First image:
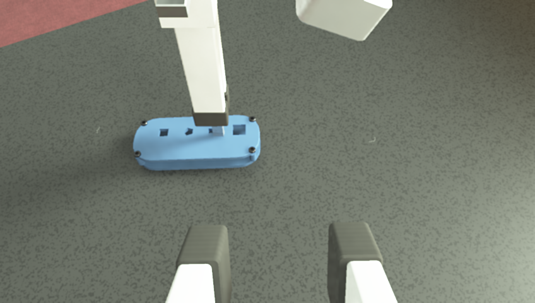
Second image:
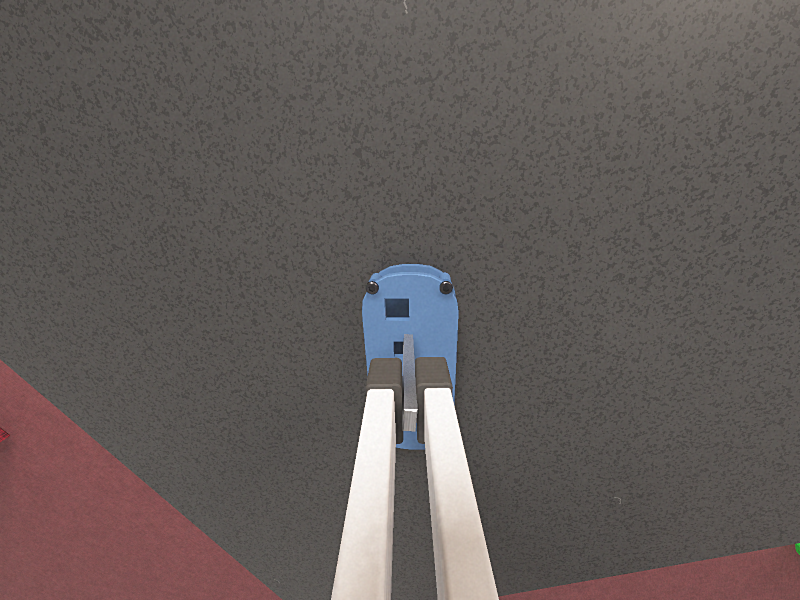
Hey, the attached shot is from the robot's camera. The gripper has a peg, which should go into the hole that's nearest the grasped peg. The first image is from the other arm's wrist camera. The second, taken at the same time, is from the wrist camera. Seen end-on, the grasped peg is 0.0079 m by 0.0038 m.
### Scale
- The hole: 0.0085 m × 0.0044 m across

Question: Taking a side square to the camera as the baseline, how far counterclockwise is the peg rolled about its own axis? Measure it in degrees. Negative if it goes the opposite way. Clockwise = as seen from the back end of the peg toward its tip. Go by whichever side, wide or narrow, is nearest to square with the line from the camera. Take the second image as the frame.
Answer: -6

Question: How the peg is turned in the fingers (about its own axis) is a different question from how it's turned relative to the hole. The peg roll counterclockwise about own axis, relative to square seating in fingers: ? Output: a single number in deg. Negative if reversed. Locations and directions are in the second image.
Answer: -5

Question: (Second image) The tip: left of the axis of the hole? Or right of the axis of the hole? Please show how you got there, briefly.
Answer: Tip at (407, 342), hole at (398, 349)
Gap along the axis ≈ 0.5 mm
Pushed straight in, it lands at (407, 341)
Its miss has a component of 8.1 px right
Scale that way ≈ 2.27 px/mm
Offset = 8.1 / 2.27 = 3.6 mm
Final answer: Right

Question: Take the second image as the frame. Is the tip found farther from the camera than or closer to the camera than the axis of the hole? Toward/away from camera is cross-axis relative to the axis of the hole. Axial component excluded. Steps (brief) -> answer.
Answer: The second image: tip at (407, 342), hole at (398, 349)
The first image: tip at (218, 134), hole at (213, 130)
Let g be the gap along the axis, d the offset away from the second image's camera, and s the offset to the right in the second image
s ≈ 3.6 mm
In the second image it looks -3.9 mm out along the axis: 0.54 g + 0.84 d - 0.02 s = -3.9
In the first image it looks 3.2 mm across the axis (right is positive): -0.93 d - 0.38 s = 3.2
Solving: g = 0.6 mm, d = -4.9 mm
Final answer: Closer

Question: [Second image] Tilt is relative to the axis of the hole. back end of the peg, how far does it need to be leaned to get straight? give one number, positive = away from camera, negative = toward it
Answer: +3°

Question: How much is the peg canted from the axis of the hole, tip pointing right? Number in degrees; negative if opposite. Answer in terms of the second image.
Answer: -4

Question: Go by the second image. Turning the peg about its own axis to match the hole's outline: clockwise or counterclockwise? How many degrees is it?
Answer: Counterclockwise, 5°
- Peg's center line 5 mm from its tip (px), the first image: (218, 130)
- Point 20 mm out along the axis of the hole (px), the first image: (209, 113)
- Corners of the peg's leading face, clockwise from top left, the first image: (214, 131), (224, 132), (223, 136), (213, 136)
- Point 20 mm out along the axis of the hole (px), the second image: (394, 377)
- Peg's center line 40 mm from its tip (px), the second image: (409, 403)
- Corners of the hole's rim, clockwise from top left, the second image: (393, 341), (403, 341), (403, 357), (394, 357)
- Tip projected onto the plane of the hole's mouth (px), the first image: (219, 134)

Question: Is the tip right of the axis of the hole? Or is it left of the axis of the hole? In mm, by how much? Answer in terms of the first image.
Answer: Right, 3.2 mm

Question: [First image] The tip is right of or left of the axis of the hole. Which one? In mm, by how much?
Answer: Right, 3.2 mm
